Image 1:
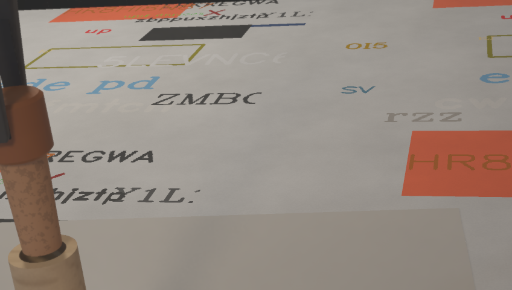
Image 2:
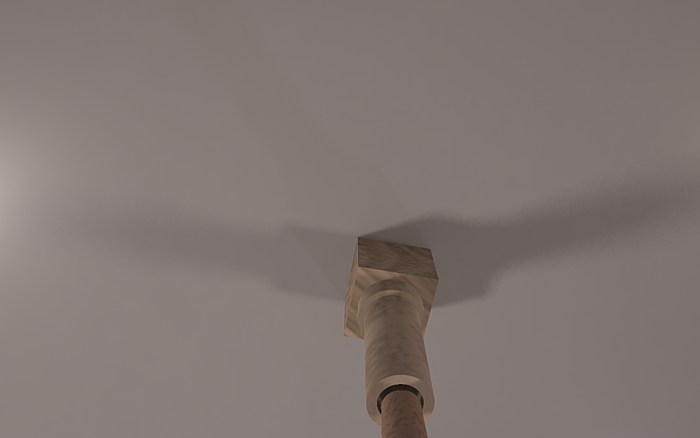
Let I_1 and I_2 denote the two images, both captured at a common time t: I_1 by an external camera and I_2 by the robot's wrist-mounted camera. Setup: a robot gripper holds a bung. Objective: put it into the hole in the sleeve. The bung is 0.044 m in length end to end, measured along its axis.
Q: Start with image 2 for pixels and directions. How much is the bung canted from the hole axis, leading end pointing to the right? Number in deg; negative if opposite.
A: 0
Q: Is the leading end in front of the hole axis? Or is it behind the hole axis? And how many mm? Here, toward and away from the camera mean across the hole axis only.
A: in front, 0.2 mm
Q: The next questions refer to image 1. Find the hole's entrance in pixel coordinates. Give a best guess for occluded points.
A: (42, 250)
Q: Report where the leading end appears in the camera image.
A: (42, 246)
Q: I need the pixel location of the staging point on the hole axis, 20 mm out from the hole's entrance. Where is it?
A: (28, 185)
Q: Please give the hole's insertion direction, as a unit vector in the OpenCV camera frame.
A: [0.10, 0.92, 0.38]
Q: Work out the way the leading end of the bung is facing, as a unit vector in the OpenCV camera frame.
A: [0.10, 0.92, 0.39]
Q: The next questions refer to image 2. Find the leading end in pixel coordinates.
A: (401, 406)
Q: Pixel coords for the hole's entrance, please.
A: (400, 403)
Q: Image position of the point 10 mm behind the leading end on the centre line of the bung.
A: (403, 431)
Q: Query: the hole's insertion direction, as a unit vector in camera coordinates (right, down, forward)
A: [0.01, -0.38, 0.93]
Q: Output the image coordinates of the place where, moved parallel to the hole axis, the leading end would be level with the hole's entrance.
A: (400, 402)
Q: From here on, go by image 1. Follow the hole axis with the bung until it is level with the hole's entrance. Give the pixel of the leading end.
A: (43, 250)
